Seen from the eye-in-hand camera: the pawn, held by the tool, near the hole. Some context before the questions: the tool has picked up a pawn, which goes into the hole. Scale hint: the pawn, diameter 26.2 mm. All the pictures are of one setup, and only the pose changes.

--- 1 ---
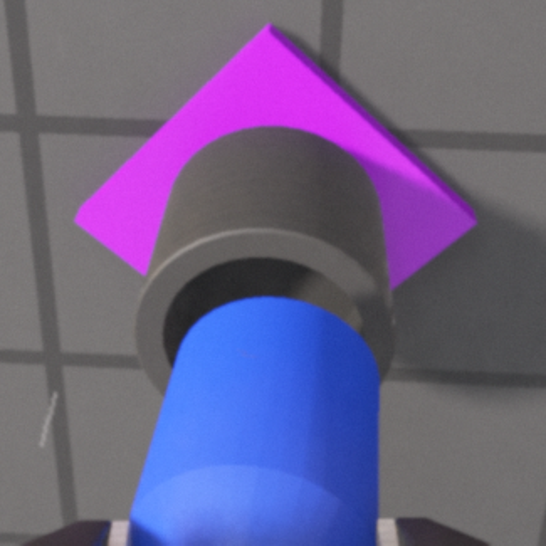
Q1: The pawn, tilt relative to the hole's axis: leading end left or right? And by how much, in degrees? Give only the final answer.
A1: 3 deg right
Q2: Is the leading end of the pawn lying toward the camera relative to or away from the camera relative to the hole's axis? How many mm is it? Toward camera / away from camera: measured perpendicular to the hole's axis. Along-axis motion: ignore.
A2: 4.9 mm toward
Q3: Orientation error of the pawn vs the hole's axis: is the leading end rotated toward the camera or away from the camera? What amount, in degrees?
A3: 1 deg toward
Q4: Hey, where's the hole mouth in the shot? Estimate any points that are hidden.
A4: [263, 341]

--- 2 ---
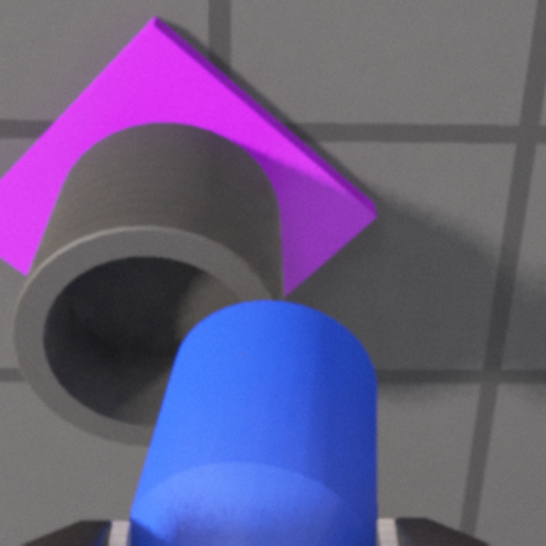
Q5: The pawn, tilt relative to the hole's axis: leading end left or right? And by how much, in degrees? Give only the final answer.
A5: 7 deg right
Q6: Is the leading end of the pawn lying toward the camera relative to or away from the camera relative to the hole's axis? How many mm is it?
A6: 2.1 mm toward
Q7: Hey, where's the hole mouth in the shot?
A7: [149, 345]

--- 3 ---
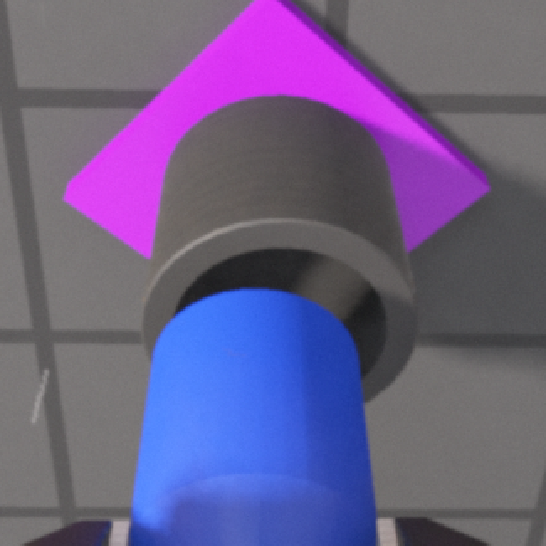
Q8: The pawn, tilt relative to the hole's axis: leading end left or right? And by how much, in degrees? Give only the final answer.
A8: 0 deg
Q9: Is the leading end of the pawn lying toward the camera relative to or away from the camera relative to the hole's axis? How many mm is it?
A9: 1.2 mm toward
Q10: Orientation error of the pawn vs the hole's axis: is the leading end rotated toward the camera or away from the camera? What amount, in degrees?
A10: 0 deg
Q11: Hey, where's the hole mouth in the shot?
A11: [280, 332]

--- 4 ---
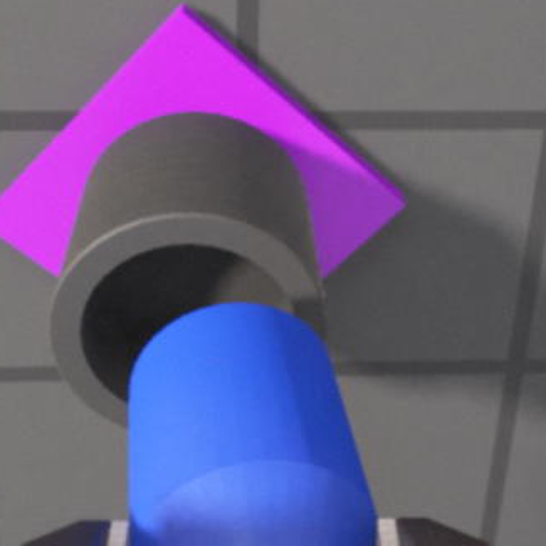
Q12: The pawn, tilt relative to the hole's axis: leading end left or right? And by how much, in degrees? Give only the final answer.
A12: 5 deg left
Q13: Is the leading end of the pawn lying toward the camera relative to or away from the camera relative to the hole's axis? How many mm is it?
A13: 2.2 mm away
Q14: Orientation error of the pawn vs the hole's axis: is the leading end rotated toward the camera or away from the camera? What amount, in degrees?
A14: 1 deg away
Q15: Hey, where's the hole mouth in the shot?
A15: [189, 335]

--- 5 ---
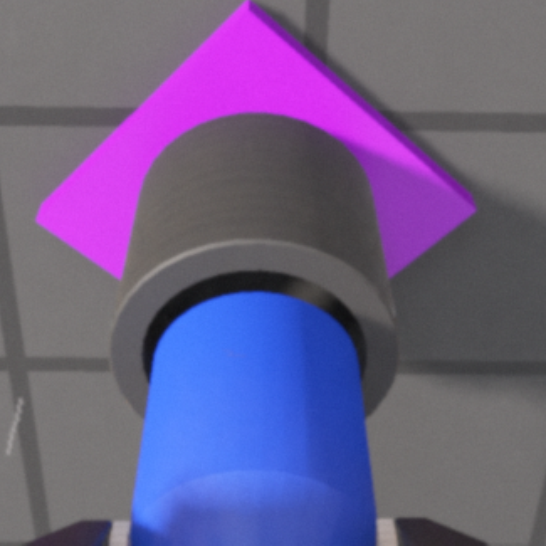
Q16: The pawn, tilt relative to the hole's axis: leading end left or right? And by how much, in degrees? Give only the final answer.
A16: 0 deg
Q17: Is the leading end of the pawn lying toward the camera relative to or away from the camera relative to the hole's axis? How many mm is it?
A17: 0.6 mm away
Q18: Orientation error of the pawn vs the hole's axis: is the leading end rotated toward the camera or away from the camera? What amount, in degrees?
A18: 0 deg
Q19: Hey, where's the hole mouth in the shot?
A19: [254, 359]

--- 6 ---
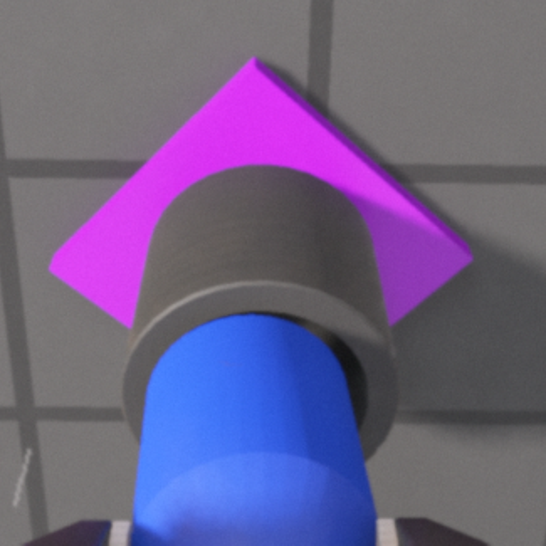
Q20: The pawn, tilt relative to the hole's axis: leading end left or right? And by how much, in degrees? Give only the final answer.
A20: 3 deg left
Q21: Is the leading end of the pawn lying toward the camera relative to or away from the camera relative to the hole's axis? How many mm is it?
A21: 2.3 mm toward
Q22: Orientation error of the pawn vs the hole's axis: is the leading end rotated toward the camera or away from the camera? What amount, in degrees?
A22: 7 deg away
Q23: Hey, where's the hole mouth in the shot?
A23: [260, 399]

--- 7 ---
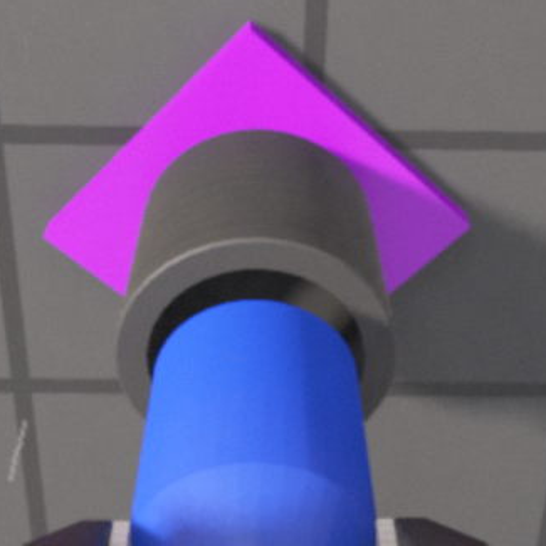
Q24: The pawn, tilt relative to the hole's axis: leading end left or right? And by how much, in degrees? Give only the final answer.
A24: 0 deg
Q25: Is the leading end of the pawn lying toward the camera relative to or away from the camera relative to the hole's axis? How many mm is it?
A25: 0.0 mm
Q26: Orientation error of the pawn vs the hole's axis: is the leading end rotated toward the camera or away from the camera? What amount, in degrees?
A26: 0 deg
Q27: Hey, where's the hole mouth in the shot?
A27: [256, 360]

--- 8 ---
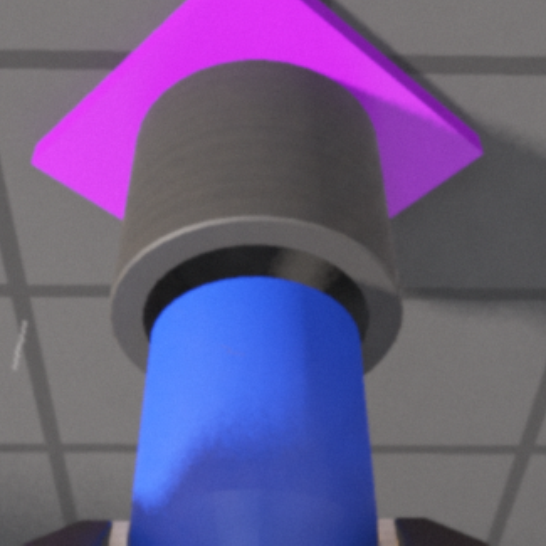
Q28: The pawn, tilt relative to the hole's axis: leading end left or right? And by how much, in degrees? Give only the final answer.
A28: 0 deg
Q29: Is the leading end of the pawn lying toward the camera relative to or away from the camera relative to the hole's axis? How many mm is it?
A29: 0.1 mm away
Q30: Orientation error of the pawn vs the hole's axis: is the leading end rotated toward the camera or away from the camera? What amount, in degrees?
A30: 0 deg
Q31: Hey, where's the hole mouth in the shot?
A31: [256, 323]
